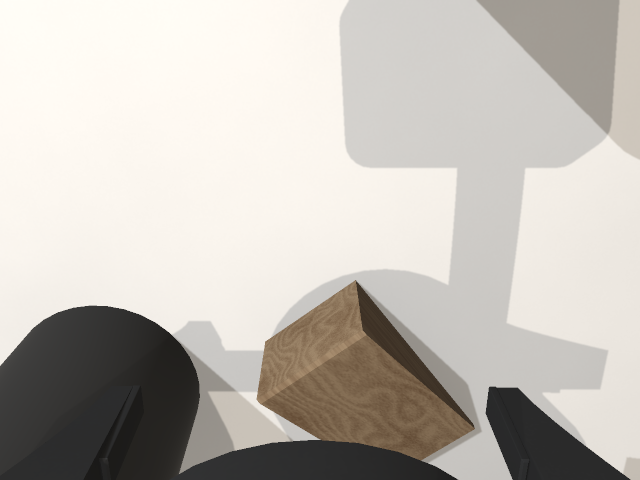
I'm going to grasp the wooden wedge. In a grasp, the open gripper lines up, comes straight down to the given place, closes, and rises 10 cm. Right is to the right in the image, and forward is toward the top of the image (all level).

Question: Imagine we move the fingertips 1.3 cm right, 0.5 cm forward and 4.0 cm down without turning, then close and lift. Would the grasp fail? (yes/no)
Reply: yes
